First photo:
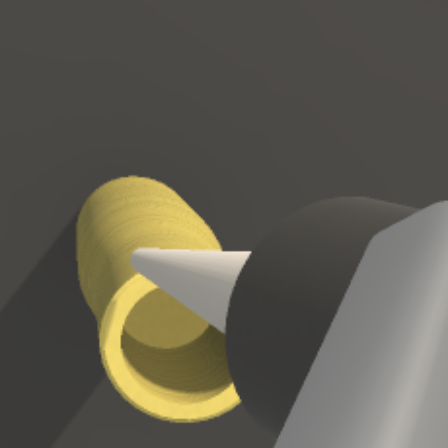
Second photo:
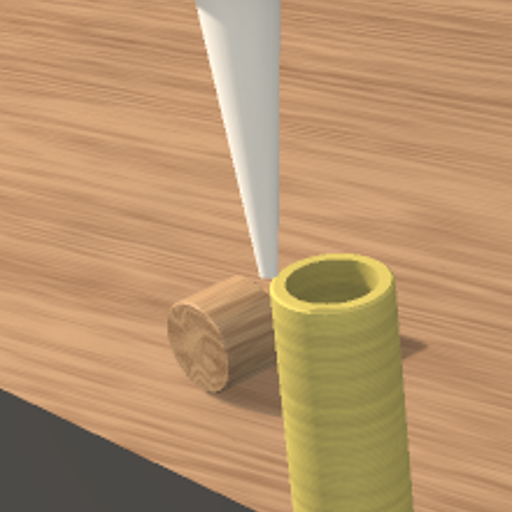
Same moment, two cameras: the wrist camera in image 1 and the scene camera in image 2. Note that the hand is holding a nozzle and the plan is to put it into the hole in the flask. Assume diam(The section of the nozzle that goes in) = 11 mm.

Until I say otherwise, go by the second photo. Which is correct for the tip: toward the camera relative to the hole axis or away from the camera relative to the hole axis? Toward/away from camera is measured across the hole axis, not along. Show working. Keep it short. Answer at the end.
Tip at (269, 277), hole at (332, 281)
Gap along the axis ≈ 4.2 mm
Pushed straight in, it lands at (272, 306)
Its miss has a component of 19.6 px toward the camera
Scale that way ≈ 3.87 px/mm
Offset = 19.6 / 3.87 = 5.1 mm
Final answer: toward
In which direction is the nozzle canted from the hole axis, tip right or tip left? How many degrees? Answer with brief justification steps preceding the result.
Tip at (269, 277)
30 mm back along its center line: (241, 33)
If it were straight, that would be at (245, 53)
The difference has a component of 3.0 px left
At about 8.45 px/mm, that's 3.0 / 8.45 = 0.4 mm
Its back end leans asin(0.4 / 30) = 1° that way, so its tip points right
Final answer: 1° right
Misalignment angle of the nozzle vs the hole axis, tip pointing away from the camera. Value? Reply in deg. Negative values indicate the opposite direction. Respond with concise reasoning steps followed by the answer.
If it were straight, the nozzle would be seen about 62° from end-on
It's seen about 82° from end-on
Its back end leans 82 - 62 = 20° away from the camera, so its tip points toward the camera
Final answer: -20
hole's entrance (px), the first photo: (184, 343)
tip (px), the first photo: (141, 260)
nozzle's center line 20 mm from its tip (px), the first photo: (238, 292)
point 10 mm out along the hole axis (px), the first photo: (191, 359)
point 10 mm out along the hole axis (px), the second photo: (325, 210)
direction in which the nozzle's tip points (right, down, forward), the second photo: [0.13, 0.99, 0.10]
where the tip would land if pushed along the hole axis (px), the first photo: (140, 256)
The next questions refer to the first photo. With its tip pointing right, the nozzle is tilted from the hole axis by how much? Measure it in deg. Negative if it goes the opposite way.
-20
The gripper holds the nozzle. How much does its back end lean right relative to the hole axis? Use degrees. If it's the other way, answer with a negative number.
20
